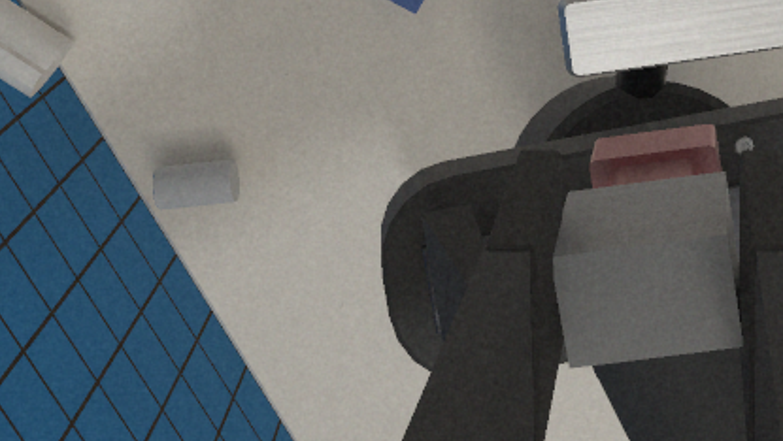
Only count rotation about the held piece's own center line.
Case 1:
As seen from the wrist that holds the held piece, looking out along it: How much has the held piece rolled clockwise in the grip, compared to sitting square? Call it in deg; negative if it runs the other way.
-8
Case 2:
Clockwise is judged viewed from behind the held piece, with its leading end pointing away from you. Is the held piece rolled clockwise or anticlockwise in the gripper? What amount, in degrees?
8 deg anticlockwise
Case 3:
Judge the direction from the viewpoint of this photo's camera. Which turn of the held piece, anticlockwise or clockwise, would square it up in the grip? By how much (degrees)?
8 deg clockwise
